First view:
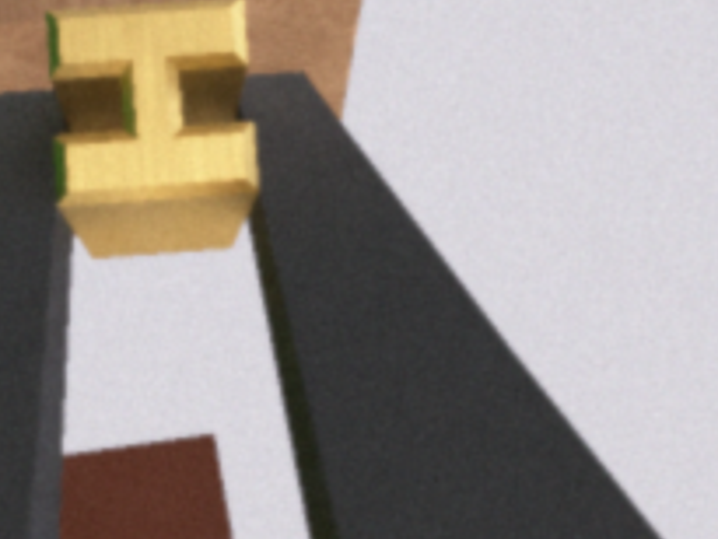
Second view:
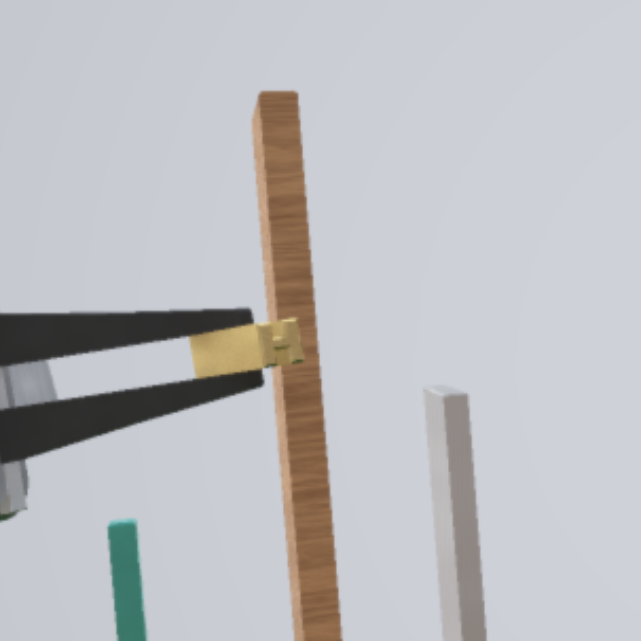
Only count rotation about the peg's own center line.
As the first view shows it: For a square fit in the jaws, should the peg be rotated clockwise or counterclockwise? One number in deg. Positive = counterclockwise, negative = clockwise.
0
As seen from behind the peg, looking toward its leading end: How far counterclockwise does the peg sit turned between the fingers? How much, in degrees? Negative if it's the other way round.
0
